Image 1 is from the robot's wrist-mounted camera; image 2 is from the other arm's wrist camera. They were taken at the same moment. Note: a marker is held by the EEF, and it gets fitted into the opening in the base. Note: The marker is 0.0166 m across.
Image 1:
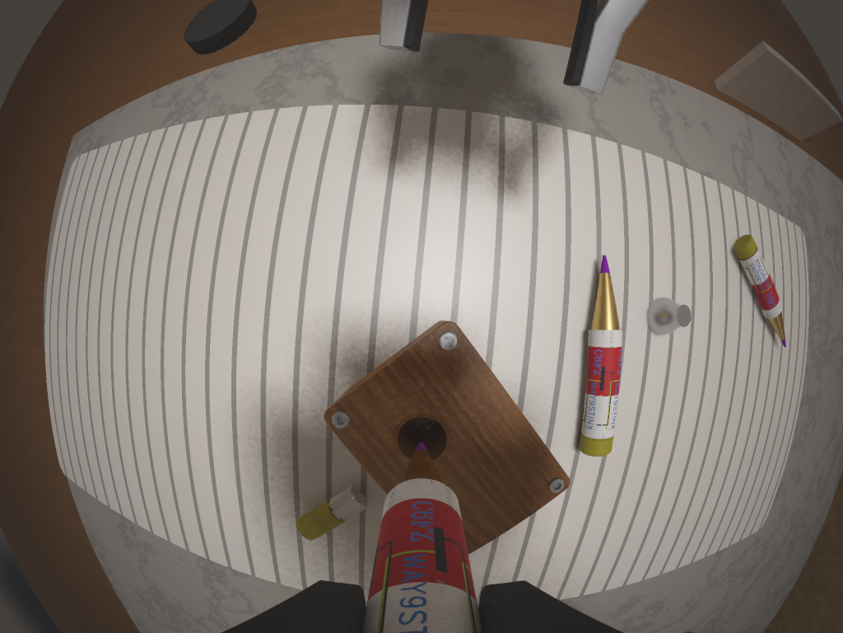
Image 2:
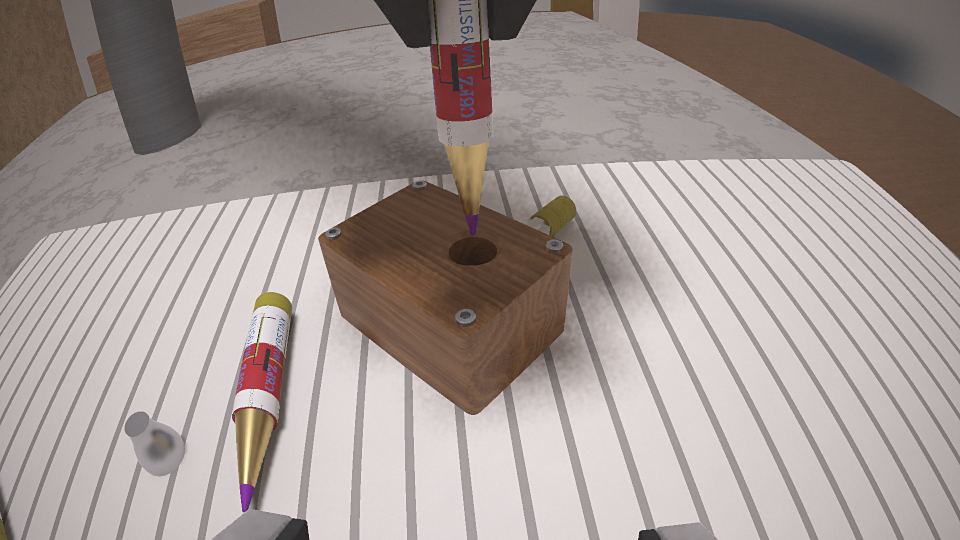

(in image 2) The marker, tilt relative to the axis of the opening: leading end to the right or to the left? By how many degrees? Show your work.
Leading end at [473, 234]
50 mm back along its center line: [462, 88]
If it were straight, that would be at [464, 91]
The difference has a component of 2.3 px to the left
At about 3.5 px/mm, that's 2.3 / 3.5 = 0.7 mm
Its rear end leans asin(0.7 / 50) = 1° that way, so its leading end points to the right
Answer: right, 1 deg

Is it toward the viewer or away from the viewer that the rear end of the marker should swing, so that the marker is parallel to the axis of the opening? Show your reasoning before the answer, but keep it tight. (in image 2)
Leading end at [473, 234]
50 mm back along its center line: [462, 88]
If it were straight, that would be at [464, 91]
The difference has a component of 3.2 px away from the viewer
At about 1.06 px/mm, that's 3.2 / 1.06 = 3.0 mm
Its rear end leans asin(3.0 / 50) = 3° that way, so its leading end points toward the viewer
Answer: toward

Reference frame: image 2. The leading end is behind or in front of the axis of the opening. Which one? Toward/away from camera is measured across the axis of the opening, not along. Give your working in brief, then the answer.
Image 2: leading end at [473, 234], opening at [472, 246]
Image 1: leading end at [421, 444], opening at [422, 442]
Let g be the gap along the axis, d the offset away from image 2's camera, and s the offset to the right in image 2
s ≈ 0.5 mm
In image 2 it looks 4.1 mm out along the axis: 0.8 g + 0.6 d = 4.1
In image 1 it looks 0.7 mm out along the axis: 0.36 g + 0.92 d - 0.13 s = 0.7
Solving: g = 6.4 mm, d = -1.7 mm
Answer: in front
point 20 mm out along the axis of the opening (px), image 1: [422, 467]
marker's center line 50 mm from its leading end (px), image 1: [421, 553]
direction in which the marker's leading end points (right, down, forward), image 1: [-0.01, -0.04, 1.00]
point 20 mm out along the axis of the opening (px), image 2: [469, 197]
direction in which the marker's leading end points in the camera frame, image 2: [0.05, 0.81, 0.58]
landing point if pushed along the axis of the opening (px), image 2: [474, 249]
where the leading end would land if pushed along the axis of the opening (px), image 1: [421, 437]

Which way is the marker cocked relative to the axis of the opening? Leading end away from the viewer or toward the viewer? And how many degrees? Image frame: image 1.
toward, 4 deg
